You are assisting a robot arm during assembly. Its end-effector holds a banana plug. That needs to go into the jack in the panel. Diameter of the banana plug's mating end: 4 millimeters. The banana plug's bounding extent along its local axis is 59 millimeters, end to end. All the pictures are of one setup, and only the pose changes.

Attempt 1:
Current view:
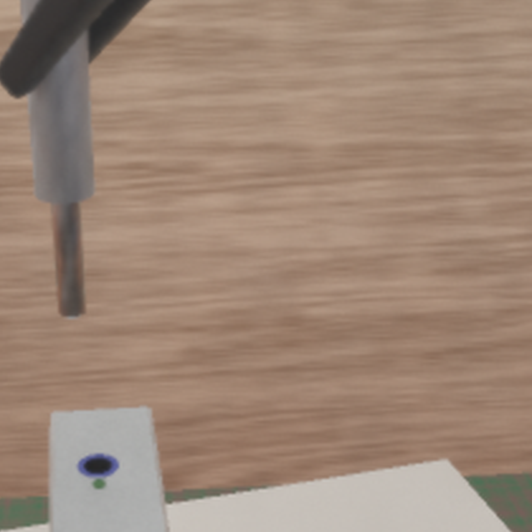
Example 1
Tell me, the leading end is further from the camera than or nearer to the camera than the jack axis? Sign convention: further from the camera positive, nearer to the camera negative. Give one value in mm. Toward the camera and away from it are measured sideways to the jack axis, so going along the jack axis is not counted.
-3.1
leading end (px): (72, 314)
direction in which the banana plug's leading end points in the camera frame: [0.04, 0.88, 0.47]
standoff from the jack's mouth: 28.0 mm

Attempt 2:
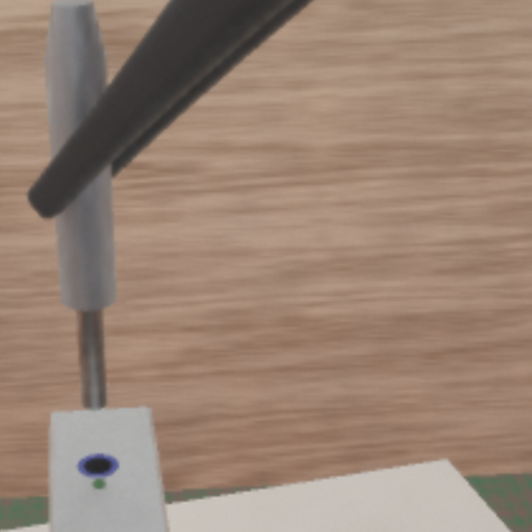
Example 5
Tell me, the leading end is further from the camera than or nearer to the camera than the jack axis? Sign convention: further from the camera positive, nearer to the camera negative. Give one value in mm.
0.0
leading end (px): (94, 406)
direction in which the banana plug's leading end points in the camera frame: [0.04, 0.88, 0.47]
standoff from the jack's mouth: 10.8 mm

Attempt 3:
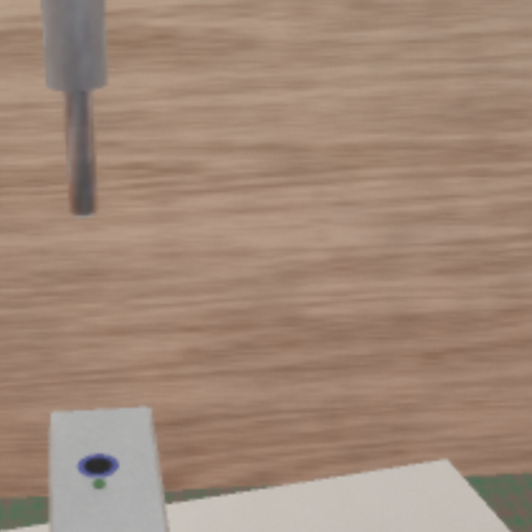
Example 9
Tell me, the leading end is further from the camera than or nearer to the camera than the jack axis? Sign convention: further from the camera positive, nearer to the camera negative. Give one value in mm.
0.0
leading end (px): (84, 214)
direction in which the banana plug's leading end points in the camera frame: [0.04, 0.89, 0.46]
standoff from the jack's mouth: 41.7 mm
